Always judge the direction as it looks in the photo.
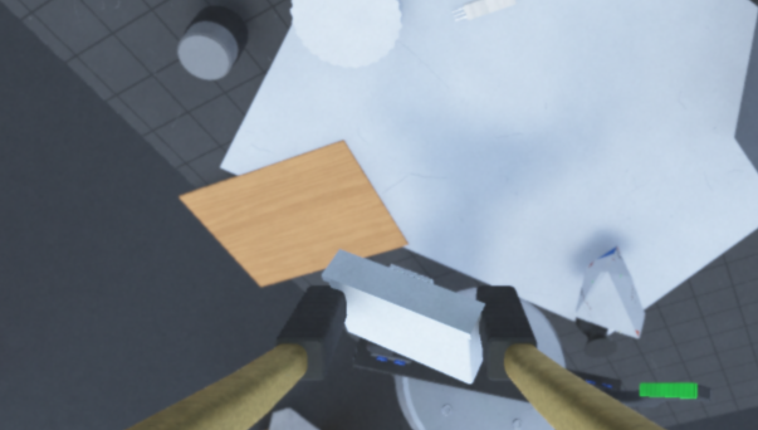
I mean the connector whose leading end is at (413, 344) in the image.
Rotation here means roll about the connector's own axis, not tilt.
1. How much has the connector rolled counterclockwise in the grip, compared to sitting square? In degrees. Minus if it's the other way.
-26

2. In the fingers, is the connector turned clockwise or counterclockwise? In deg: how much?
clockwise, 26 degrees
